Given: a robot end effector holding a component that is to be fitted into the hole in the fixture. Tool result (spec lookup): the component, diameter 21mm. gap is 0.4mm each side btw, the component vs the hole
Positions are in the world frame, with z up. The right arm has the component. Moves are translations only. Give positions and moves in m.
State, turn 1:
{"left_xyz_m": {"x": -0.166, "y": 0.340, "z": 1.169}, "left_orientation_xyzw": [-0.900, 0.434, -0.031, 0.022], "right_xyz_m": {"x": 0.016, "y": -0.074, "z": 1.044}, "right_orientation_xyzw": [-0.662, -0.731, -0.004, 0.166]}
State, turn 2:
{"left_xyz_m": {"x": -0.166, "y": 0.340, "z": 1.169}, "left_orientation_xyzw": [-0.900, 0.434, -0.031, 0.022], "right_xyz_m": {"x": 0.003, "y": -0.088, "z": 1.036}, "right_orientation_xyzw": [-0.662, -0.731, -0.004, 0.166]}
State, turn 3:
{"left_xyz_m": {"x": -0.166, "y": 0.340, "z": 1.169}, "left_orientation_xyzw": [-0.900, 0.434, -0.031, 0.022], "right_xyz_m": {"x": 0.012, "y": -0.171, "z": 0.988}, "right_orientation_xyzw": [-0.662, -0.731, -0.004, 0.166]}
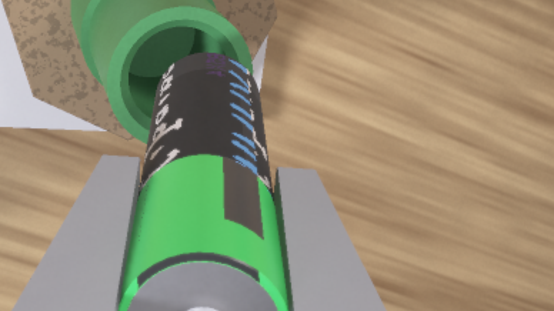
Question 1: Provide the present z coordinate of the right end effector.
0.988 m

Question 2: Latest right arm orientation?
[-0.662, -0.731, -0.004, 0.166]

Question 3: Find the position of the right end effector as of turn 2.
{"x": 0.003, "y": -0.088, "z": 1.036}

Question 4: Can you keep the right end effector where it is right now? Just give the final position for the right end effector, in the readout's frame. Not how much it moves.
{"x": 0.012, "y": -0.171, "z": 0.988}
